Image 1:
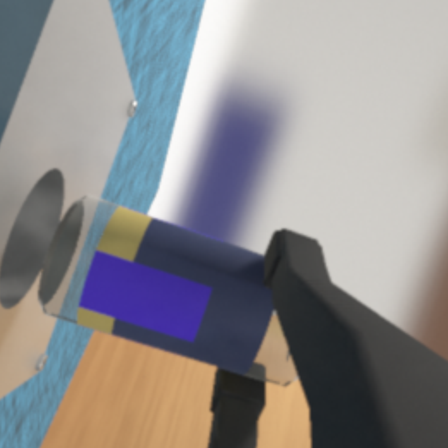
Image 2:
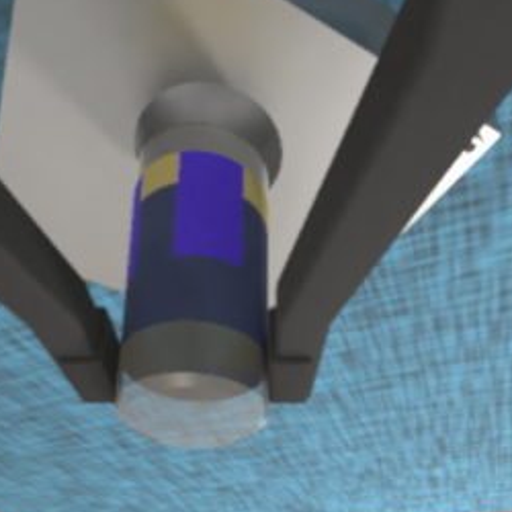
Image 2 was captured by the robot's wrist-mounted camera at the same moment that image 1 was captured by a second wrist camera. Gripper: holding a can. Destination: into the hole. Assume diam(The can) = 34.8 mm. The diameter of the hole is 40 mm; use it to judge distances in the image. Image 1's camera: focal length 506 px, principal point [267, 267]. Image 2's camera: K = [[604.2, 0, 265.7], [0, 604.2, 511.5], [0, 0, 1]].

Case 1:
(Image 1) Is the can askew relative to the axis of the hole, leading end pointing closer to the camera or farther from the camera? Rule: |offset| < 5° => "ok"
ok
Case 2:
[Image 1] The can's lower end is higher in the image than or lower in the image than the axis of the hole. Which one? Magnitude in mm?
1 mm lower
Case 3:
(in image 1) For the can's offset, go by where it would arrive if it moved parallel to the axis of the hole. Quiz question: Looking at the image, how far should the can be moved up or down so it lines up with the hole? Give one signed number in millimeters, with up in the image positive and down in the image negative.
+1 mm
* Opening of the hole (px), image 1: [34, 238]
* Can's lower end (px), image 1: [62, 252]
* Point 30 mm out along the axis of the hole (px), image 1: [142, 274]
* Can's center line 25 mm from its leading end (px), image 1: [150, 281]
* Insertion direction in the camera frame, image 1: [-0.93, -0.32, -0.16]
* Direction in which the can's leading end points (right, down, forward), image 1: [-0.93, -0.32, -0.16]
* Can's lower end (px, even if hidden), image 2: [203, 177]
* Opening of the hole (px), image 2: [208, 155]
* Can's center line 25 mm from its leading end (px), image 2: [199, 253]
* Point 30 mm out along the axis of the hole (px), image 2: [205, 244]
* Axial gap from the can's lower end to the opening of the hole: 8 mm
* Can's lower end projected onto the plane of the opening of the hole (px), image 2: [204, 155]
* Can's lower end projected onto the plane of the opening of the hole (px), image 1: [33, 243]
